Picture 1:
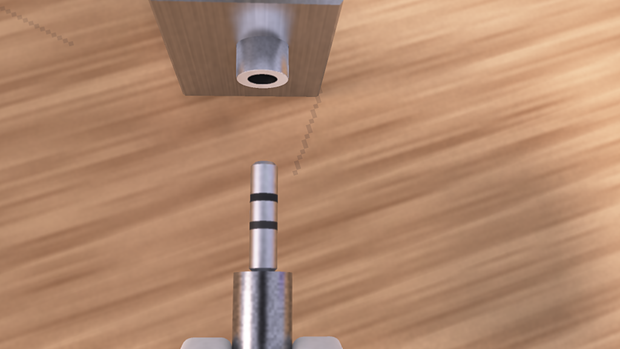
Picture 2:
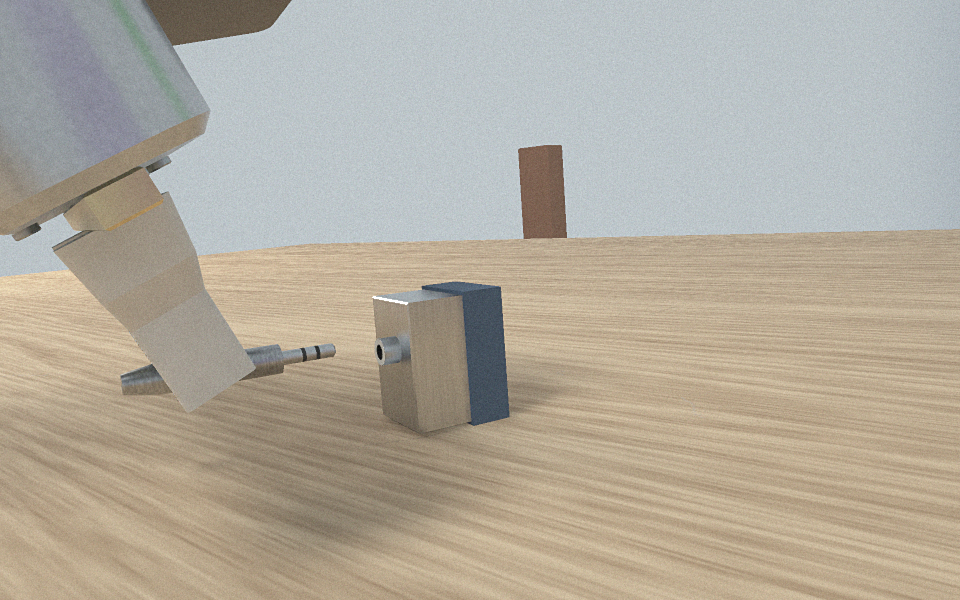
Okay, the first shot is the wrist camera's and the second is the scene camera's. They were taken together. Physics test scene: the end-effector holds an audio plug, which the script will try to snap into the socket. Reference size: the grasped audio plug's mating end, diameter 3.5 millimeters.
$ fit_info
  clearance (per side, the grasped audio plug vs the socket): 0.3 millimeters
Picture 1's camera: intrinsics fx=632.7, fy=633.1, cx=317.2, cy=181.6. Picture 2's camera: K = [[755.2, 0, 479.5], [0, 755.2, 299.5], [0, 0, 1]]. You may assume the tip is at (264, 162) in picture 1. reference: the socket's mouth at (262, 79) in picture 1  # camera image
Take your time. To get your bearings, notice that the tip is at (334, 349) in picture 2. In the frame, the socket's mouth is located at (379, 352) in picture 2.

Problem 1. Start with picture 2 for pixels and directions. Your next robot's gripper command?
Move the audio plug 2.6 mm toward the bottom of the picture and 0.7 mm away from the viewer. Then guide it straight in.
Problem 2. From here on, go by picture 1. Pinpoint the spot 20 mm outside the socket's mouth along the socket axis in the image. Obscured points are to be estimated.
(262, 224)
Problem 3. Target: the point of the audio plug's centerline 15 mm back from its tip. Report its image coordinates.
(262, 281)
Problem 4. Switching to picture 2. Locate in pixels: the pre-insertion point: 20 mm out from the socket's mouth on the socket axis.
(305, 365)
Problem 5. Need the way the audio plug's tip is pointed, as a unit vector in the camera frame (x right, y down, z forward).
[0.86, -0.13, 0.49]
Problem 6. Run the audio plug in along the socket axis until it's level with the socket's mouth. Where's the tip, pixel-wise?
(379, 342)
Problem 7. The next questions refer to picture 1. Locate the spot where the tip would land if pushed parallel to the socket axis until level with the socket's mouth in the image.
(264, 71)
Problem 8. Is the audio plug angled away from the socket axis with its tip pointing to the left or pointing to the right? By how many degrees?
1° right
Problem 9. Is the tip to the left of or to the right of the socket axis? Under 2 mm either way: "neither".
neither
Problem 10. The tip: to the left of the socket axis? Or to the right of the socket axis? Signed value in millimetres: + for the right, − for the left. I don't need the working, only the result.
0.2
